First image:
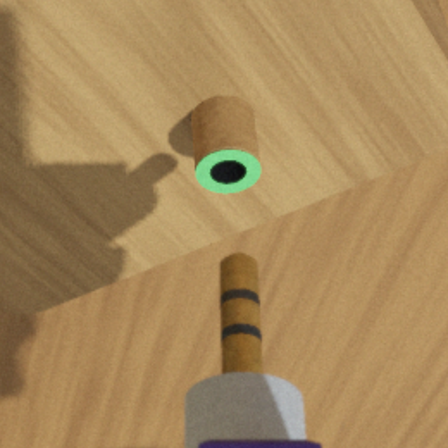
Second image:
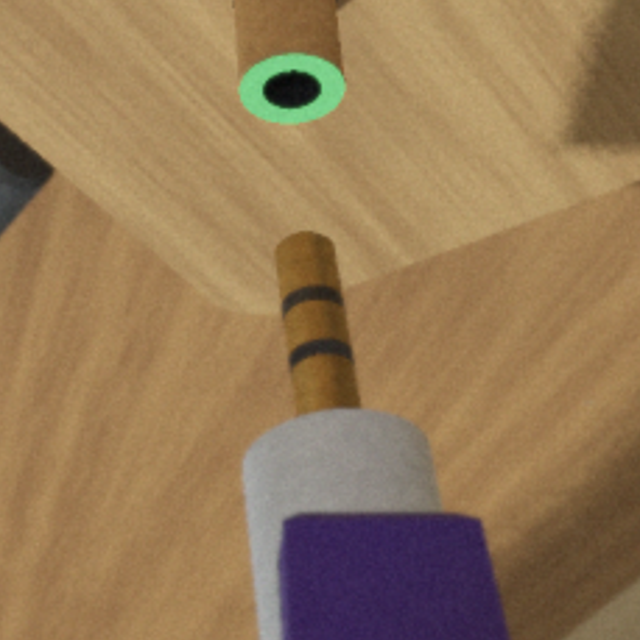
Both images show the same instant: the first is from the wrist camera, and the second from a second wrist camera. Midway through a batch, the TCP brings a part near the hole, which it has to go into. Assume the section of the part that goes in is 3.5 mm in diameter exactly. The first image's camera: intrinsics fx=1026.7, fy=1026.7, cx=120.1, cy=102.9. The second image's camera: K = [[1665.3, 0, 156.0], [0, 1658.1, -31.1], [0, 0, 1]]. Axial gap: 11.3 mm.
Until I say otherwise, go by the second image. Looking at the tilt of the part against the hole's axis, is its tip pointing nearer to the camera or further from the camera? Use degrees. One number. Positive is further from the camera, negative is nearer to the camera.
1.7
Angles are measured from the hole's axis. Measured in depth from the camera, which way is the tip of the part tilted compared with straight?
Away from the camera
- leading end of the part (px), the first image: (238, 260)
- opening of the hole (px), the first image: (228, 171)
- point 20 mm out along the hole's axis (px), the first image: (246, 345)
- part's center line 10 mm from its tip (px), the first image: (241, 357)
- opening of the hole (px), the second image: (292, 89)
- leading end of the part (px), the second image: (303, 244)
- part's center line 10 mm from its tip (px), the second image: (326, 393)
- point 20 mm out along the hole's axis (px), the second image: (314, 370)
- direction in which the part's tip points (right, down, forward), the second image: [-0.06, -0.68, 0.73]
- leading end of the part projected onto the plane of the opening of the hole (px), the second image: (291, 95)
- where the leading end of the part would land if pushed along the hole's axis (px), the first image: (228, 168)
